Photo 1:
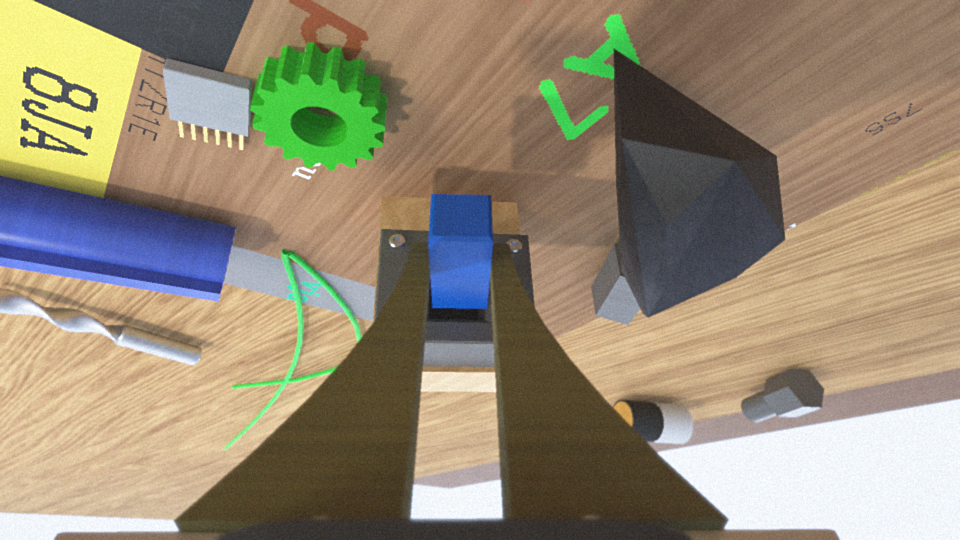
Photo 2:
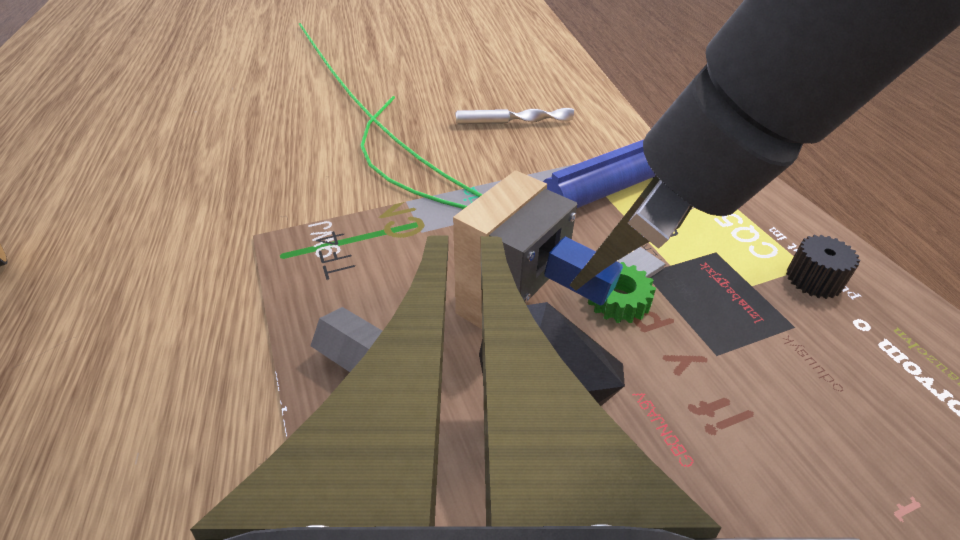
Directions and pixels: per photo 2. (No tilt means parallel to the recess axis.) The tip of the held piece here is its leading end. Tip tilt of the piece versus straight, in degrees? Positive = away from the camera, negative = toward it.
-7°
